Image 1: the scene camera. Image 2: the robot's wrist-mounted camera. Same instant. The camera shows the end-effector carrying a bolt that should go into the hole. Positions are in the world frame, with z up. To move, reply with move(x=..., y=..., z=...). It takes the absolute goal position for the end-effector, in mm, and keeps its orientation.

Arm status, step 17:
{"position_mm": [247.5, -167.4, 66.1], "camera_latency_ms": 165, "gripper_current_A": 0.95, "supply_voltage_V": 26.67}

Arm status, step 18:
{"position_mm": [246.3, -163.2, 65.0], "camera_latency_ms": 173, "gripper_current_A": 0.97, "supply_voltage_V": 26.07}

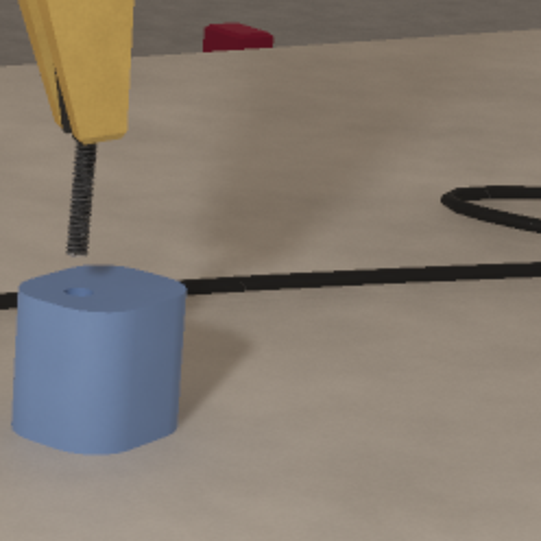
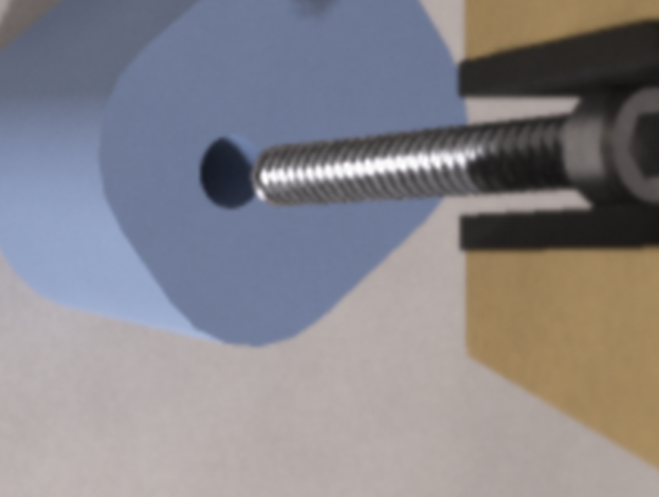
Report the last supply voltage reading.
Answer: 26.07 V

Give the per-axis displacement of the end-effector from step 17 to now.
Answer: [-1.2, 4.2, -1.1]

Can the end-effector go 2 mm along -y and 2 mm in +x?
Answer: move(x=248.3, y=-165.2, z=65.0)
